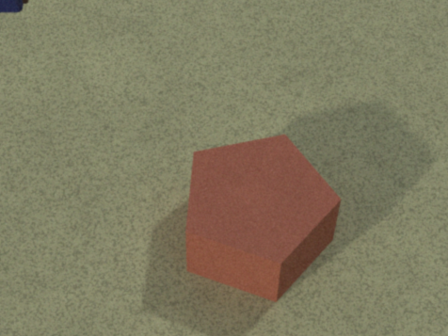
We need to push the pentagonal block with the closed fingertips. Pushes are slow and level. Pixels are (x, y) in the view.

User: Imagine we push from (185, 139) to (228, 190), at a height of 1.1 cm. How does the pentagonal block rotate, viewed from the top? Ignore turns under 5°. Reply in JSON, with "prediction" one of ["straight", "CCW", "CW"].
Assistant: {"prediction": "straight"}
